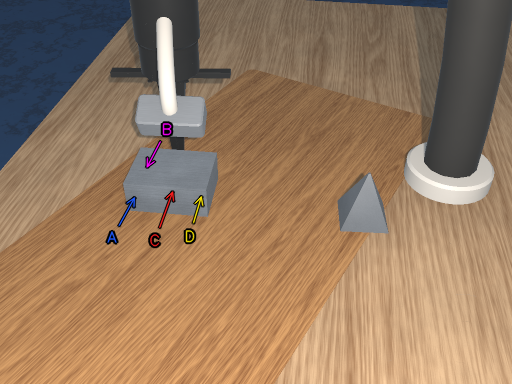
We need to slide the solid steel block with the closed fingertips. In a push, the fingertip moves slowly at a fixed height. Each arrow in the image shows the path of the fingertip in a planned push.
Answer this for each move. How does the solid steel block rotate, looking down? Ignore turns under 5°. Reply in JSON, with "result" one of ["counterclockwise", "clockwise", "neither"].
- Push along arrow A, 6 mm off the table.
{"result": "clockwise"}
